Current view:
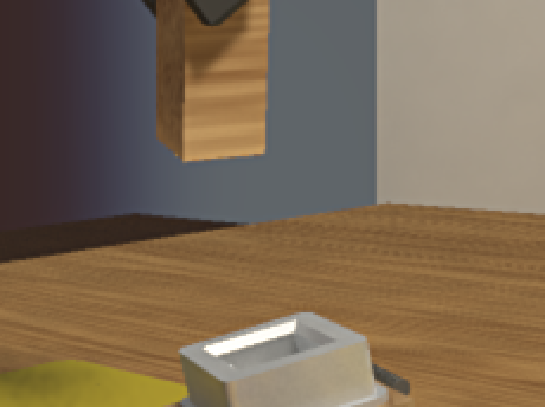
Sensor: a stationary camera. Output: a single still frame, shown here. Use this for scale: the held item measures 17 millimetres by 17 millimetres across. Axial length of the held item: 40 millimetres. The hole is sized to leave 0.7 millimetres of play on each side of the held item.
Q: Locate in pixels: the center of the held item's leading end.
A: (209, 146)

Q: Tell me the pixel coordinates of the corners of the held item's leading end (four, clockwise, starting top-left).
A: (156, 138), (233, 132), (264, 154), (183, 162)

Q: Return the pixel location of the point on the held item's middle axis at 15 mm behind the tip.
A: (210, 74)

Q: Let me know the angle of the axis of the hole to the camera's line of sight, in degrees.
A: 73.3

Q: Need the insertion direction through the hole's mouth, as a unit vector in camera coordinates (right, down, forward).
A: [0.21, 0.97, 0.15]

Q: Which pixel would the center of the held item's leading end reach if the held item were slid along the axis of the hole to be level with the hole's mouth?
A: (252, 349)

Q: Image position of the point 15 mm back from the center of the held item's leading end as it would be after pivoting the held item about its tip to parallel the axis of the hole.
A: (193, 74)

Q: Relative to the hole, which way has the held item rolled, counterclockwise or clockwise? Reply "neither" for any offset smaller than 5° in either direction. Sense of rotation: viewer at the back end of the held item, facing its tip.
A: neither

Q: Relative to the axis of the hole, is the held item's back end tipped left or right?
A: right

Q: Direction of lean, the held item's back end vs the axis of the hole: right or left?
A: right

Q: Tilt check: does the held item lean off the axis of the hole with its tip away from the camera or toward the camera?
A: away

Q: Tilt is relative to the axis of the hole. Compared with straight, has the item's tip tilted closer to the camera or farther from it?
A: Farther from the camera.
